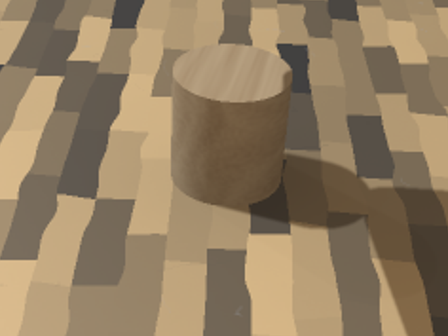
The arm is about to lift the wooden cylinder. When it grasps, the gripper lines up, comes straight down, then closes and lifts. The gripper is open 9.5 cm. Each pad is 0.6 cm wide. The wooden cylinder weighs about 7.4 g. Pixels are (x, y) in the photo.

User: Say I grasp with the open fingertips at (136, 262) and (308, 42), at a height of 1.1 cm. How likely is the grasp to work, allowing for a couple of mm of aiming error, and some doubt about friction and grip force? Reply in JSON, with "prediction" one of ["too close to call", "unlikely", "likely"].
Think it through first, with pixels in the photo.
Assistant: Way in: clear.
The fingers overlap it by 1.4 cm from their tips.
Width at the pads: 2.4 cm
Once gripped, the pads press on it head-on.
Weight: about 7.4 g
Center of mass: (229, 124), 0.2 cm horizontally from the middle of where it's gripped
The pads can hold that.
Answer: {"prediction": "likely"}
